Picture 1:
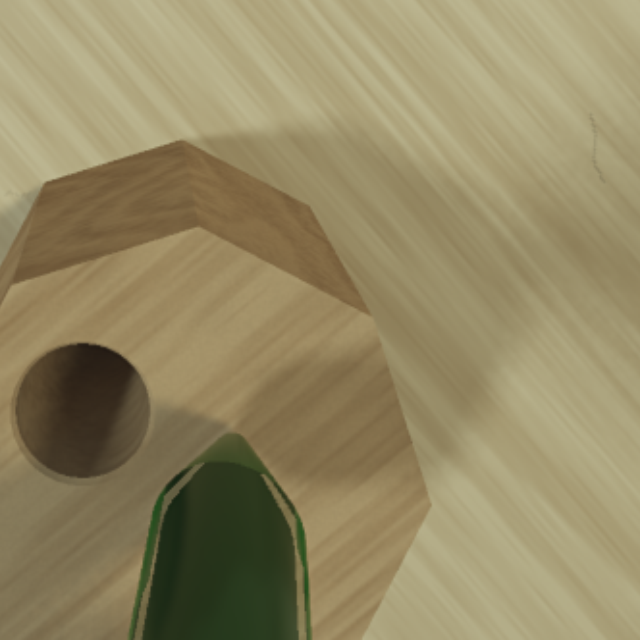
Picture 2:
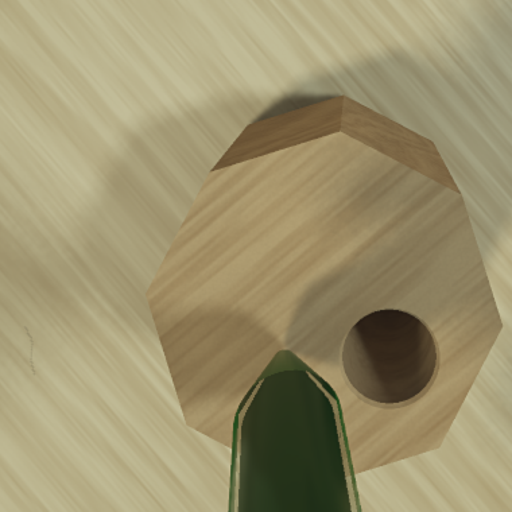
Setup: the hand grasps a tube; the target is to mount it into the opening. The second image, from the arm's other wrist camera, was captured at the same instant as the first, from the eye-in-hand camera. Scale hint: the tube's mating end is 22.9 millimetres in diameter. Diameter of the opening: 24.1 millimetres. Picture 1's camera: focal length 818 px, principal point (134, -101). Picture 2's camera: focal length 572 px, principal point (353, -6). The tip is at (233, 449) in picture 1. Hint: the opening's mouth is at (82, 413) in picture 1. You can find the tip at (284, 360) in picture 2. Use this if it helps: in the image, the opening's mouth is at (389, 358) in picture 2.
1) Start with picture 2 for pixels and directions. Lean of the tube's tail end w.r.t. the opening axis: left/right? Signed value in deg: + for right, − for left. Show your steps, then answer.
Tip at (284, 360)
30 mm back along its center line: (290, 461)
If it were straight, that would be at (265, 460)
The difference has a component of 25.4 px right
At about 5.2 px/mm, that's 25.4 / 5.2 = 4.9 mm
Its tail end leans asin(4.9 / 30) = 9° that way, so its tip points left
So: 9
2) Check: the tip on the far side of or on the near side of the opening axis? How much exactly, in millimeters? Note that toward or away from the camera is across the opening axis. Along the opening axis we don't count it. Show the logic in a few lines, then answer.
Picture 2: tip at (284, 360), opening at (389, 358)
Picture 1: tip at (233, 449), opening at (82, 413)
Let g be the gap along the axis, d the offset away from picture 2's camera, and s the offset to the right in picture 2
s ≈ -26.2 mm
In picture 2 it looks -1.6 mm out along the axis: 0.54 g + 0.83 d + 0.12 s = -1.6
In picture 1 it looks 2.9 mm out along the axis: 0.53 g - 0.84 d + 0.05 s = 2.9
Solving: g = 5.4 mm, d = -1.6 mm
So: 1.6 mm to the near side
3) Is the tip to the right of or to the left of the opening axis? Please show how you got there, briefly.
Tip at (284, 360), opening at (389, 358)
Gap along the axis ≈ 5.3 mm
Pushed straight in, it lands at (286, 347)
Its miss has a component of 103.2 px left
Scale that way ≈ 3.94 px/mm
Offset = 103.2 / 3.94 = 26.2 mm
So: Left
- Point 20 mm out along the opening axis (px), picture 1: (74, 495)
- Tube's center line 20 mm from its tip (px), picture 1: (227, 537)
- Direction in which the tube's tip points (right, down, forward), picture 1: [0.16, 0.01, 0.99]
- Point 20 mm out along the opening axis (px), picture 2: (395, 416)
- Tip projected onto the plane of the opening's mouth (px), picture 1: (229, 429)
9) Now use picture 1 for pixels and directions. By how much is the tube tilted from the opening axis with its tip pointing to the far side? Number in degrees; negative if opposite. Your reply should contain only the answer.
1
